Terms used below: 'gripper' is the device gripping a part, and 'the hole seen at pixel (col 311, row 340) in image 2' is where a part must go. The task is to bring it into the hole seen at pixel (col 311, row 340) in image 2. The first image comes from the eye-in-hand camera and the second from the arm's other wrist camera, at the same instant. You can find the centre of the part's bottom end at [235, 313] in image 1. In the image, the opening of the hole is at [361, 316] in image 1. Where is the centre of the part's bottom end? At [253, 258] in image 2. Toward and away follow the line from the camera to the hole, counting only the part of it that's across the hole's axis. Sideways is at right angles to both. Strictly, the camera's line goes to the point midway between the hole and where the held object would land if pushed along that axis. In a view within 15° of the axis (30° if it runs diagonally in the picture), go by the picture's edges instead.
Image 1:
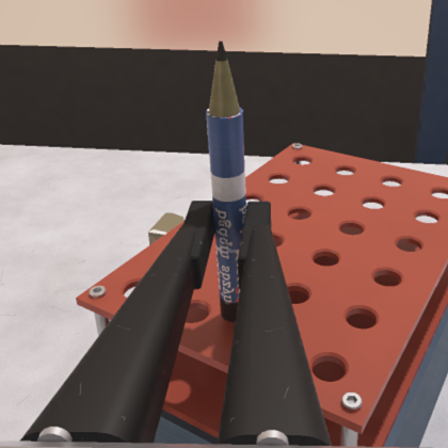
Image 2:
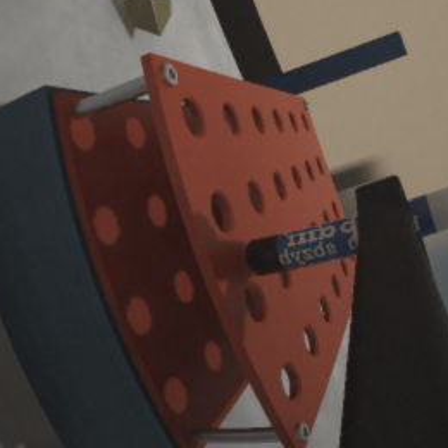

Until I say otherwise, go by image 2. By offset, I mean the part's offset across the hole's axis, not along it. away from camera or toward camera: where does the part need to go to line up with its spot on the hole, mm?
away from camera, 33.4 mm
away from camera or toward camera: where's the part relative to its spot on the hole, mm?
toward camera, 33.4 mm
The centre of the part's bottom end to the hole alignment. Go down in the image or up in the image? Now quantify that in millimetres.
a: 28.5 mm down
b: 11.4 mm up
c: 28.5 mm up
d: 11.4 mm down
a
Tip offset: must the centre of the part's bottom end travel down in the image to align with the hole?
Yes
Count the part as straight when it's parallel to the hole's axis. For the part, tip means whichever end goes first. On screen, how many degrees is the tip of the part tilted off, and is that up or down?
2°, up
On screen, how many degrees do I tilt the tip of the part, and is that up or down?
2°, down
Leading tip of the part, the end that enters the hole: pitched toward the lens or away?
Away
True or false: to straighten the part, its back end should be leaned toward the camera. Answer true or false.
false
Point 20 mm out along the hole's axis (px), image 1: [364, 269]
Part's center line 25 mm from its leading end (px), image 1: [232, 255]
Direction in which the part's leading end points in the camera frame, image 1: [0.00, 0.89, 0.46]
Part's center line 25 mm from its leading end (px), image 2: [340, 239]
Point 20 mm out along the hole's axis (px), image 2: [369, 327]
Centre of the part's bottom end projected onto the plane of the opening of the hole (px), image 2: [247, 259]
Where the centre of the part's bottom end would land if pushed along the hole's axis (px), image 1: [235, 317]
